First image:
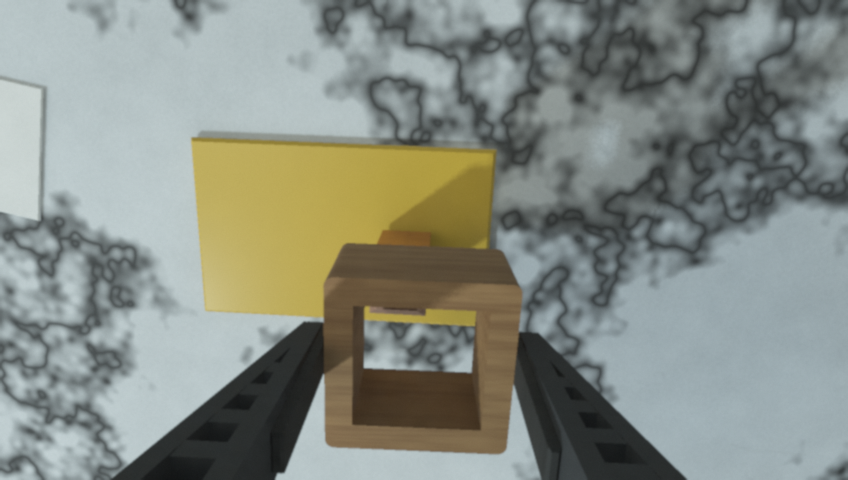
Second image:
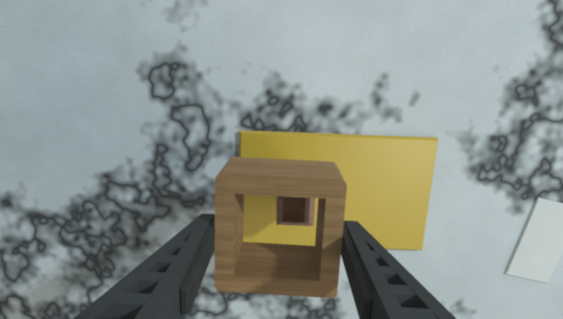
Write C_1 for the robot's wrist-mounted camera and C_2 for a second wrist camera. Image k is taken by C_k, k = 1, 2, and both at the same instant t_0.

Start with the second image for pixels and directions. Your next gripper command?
Swing the held square ring's tail end 2° right, pivoting on its leading end. Move the held square ring 5 mm right and 4 mm to the far side. Then slide it straight on.
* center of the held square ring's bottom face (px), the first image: [419, 320]
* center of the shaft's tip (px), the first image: [397, 291]
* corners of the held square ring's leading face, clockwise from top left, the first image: [341, 242], [505, 249], [492, 393], [341, 387]
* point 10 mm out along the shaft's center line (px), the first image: [393, 308]
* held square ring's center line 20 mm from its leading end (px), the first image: [419, 368]
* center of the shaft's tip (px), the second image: [296, 210]
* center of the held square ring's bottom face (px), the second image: [280, 209]
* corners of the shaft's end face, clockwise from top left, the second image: [283, 196], [310, 197], [308, 223], [282, 222]
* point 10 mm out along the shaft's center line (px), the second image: [297, 221]
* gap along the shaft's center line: 9 mm
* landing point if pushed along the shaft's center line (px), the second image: [280, 200]
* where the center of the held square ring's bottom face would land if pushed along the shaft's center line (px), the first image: [421, 305]
